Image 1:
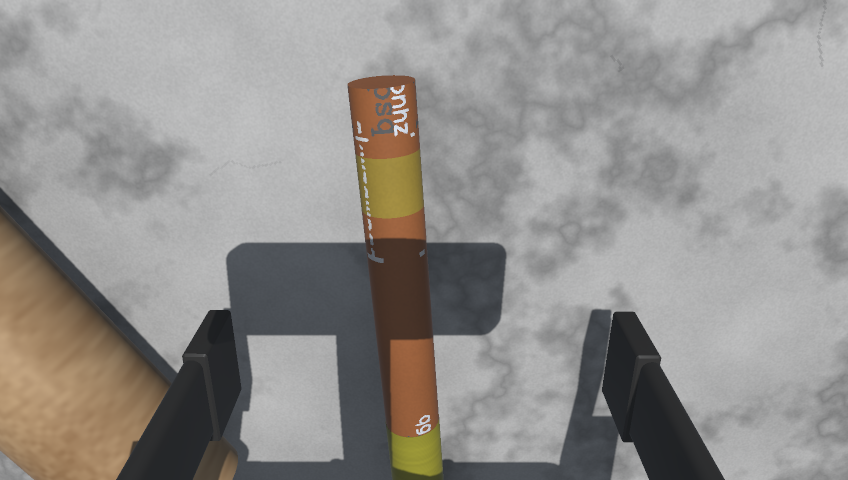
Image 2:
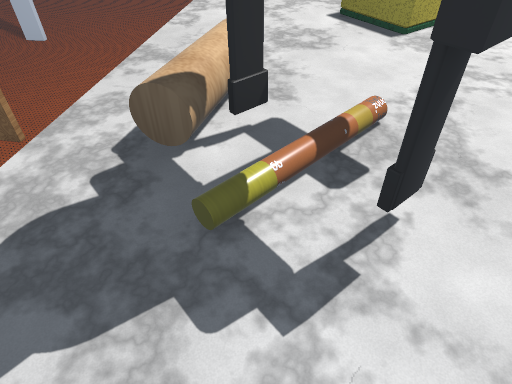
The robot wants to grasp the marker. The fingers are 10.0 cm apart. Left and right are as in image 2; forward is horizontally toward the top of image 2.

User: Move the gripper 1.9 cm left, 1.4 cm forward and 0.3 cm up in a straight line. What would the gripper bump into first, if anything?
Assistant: The wooden rod
